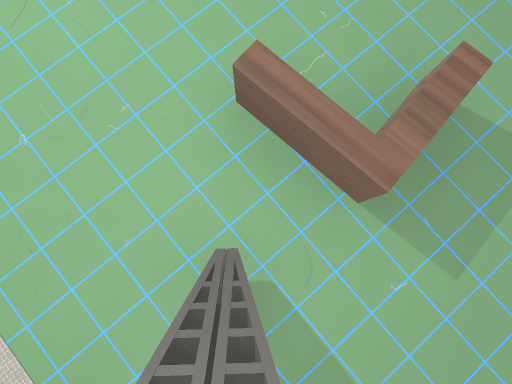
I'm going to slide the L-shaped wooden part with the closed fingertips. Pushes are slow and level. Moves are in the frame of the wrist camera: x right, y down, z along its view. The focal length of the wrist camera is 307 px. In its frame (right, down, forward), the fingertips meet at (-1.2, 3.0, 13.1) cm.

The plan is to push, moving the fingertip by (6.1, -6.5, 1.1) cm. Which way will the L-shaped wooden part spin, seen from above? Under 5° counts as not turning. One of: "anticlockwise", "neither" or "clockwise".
neither
